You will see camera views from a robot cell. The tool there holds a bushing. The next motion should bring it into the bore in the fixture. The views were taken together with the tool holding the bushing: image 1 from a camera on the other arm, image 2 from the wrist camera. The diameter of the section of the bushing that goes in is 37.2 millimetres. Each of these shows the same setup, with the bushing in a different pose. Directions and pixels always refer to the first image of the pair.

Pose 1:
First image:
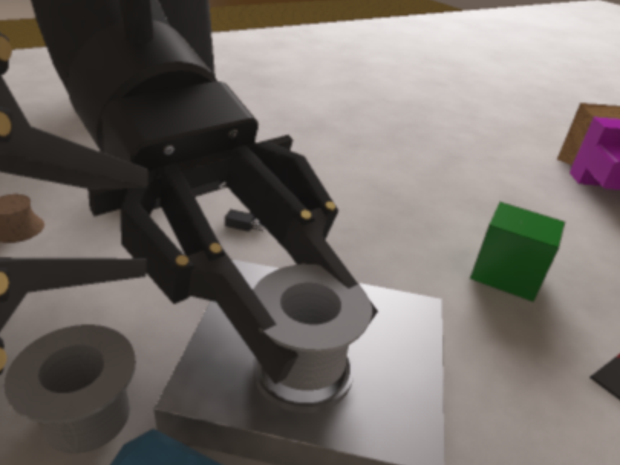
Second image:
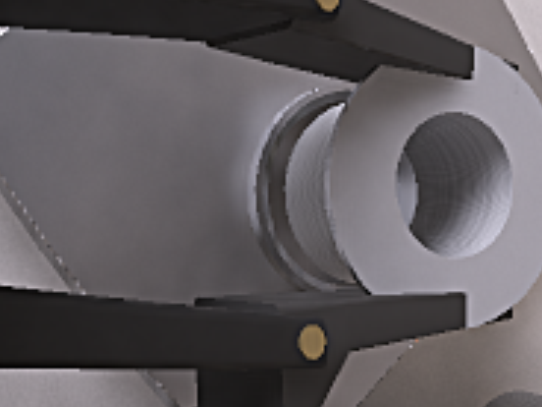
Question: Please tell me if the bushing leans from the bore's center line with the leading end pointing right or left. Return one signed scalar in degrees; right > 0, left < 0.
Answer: 0.0
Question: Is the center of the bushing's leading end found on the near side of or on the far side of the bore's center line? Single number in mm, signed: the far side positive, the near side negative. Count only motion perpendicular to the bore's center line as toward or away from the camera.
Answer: 0
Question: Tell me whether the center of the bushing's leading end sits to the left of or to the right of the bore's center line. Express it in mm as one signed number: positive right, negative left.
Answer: 0
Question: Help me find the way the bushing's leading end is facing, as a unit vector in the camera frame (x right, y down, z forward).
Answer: [-0.07, 0.79, 0.61]

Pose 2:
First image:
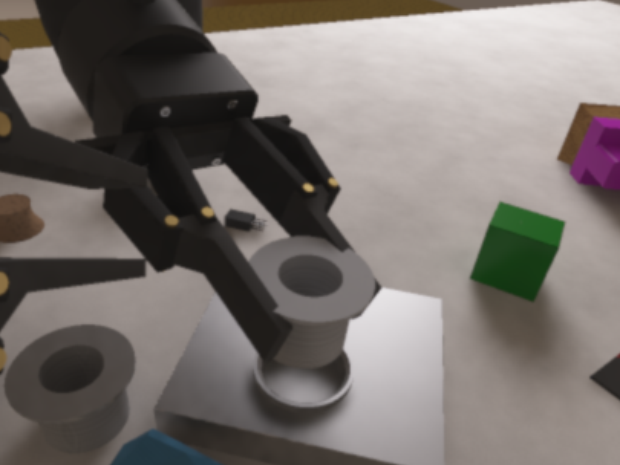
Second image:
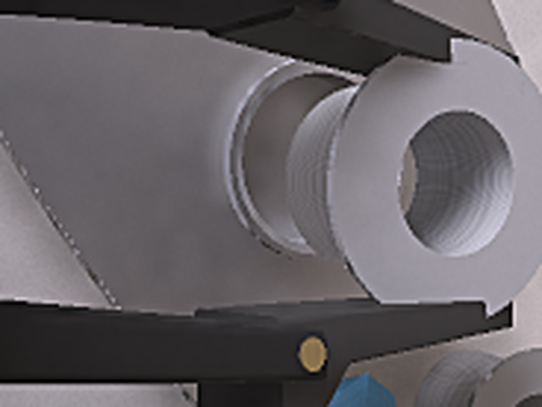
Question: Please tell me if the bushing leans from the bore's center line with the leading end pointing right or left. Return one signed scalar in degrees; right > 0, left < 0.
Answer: -1.7
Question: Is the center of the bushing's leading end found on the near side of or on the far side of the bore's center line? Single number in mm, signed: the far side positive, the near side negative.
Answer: -2
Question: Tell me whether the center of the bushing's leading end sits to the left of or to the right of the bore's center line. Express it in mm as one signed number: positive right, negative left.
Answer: -2
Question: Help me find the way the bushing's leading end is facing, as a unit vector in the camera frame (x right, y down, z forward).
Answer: [-0.10, 0.79, 0.61]
